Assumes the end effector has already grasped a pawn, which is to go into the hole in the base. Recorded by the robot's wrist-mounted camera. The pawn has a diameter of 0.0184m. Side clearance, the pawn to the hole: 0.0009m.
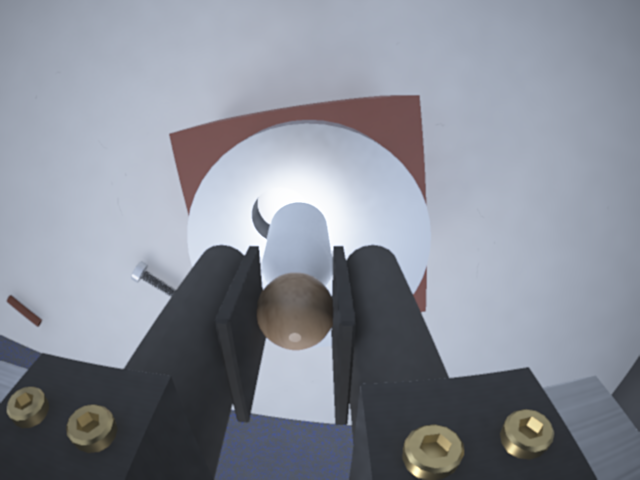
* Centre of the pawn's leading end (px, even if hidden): (298, 228)
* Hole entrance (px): (280, 216)
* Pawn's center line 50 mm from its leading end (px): (295, 334)
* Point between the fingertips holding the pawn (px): (297, 293)
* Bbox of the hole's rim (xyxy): [251, 187, 310, 243]
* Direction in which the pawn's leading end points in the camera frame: [-0.04, -0.44, 0.90]
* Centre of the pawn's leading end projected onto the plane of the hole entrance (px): (299, 220)
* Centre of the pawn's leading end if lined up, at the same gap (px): (278, 224)
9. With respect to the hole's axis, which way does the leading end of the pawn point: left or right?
Left
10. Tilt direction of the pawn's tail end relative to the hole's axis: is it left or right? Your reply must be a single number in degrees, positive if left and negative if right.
-1.9
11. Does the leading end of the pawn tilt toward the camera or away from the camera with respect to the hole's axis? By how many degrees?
Toward, 2.2°
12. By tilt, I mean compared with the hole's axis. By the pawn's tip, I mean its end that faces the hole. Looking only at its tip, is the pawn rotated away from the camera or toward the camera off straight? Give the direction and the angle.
Toward the camera, 2.2°
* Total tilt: 2.9°
